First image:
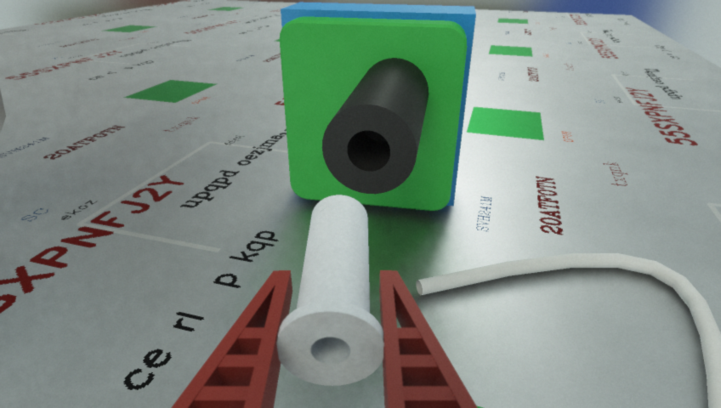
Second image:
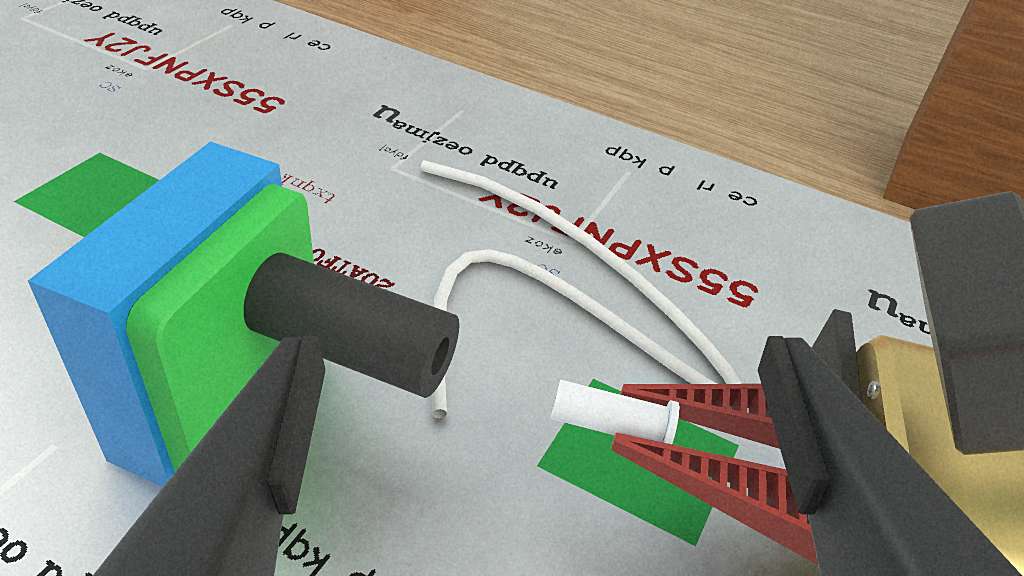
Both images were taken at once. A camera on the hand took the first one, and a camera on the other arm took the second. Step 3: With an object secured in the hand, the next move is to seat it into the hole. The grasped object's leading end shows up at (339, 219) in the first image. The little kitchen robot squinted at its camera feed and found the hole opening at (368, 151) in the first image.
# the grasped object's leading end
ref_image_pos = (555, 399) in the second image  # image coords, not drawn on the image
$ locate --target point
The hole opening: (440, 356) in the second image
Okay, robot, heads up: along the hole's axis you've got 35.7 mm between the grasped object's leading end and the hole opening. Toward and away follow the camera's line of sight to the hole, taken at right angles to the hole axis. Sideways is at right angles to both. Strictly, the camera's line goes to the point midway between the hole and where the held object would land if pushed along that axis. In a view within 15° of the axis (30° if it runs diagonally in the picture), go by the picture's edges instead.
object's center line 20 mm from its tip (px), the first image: (334, 287)
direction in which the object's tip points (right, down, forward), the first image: [0.00, -0.53, 0.85]
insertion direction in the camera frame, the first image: [0.18, -0.47, 0.86]
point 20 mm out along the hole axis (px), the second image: (503, 379)
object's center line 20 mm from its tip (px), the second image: (625, 417)
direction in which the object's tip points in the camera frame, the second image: [-0.97, -0.24, 0.07]
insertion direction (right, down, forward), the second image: [-0.92, -0.32, 0.23]
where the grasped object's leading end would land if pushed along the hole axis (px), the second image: (440, 356)
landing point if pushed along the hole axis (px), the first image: (369, 151)
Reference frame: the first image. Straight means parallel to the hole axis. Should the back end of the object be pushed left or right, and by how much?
Left, 10.8°
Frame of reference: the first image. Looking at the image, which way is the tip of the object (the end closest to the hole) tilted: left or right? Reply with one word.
left
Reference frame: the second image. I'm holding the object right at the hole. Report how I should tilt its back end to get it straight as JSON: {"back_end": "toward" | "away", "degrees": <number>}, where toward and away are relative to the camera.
{"back_end": "toward", "degrees": 9.0}
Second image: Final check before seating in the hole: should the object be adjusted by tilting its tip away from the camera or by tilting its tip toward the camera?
It should be adjusted by tilting its tip 9.0° away from the camera.
